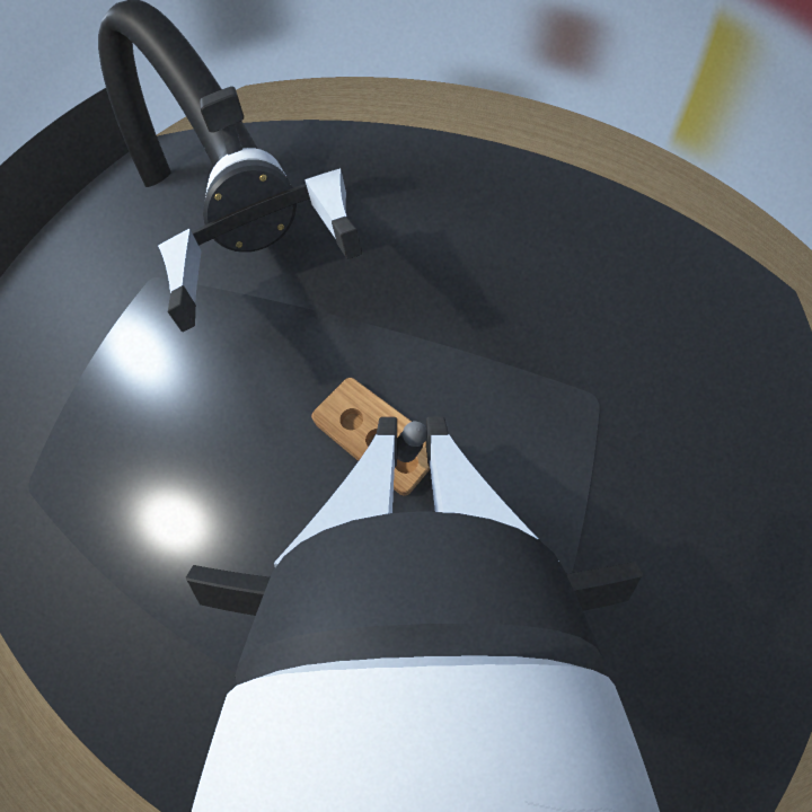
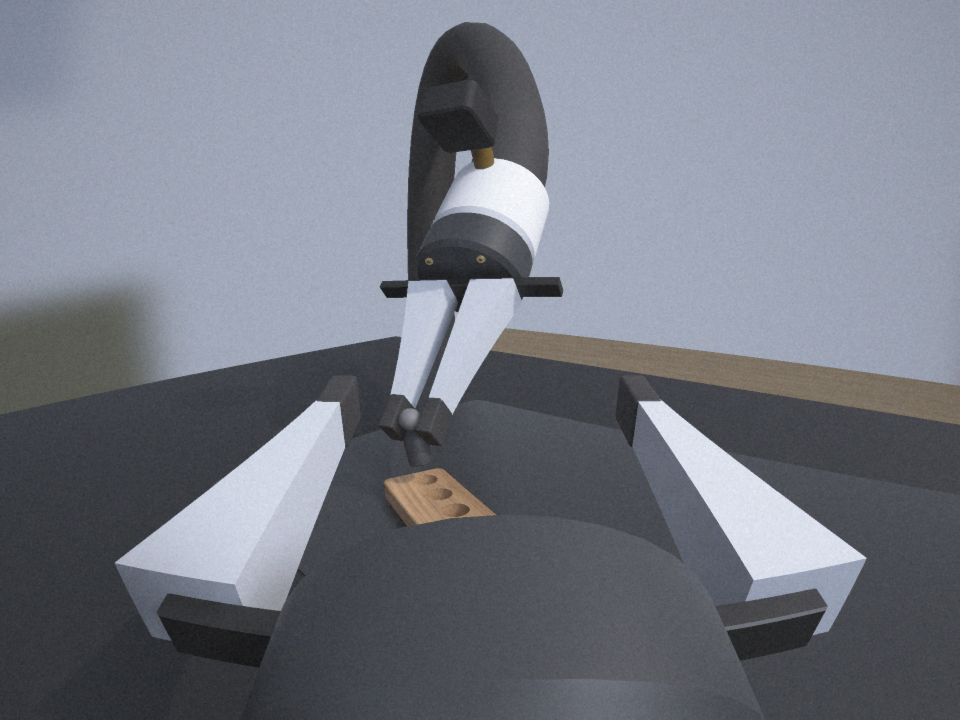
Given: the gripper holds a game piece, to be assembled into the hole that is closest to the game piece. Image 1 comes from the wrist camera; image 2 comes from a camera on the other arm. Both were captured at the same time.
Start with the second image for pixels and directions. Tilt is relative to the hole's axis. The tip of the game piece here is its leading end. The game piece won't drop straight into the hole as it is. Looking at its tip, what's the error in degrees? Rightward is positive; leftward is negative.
+9°
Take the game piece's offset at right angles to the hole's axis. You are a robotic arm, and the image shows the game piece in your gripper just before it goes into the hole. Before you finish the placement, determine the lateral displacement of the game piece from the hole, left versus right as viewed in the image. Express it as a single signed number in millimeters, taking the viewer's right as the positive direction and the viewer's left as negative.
-1 mm
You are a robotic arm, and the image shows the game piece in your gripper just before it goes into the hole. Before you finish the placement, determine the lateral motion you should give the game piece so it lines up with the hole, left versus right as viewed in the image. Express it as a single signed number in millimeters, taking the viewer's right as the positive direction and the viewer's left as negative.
+1 mm
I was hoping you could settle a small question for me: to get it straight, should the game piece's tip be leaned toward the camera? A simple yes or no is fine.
No
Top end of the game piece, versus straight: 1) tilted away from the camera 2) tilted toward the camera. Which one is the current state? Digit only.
1
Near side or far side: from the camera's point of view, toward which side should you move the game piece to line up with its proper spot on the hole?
Far side
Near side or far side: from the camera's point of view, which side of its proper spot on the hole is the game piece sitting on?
Near side
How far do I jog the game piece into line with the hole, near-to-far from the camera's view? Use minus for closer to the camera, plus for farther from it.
+2 mm
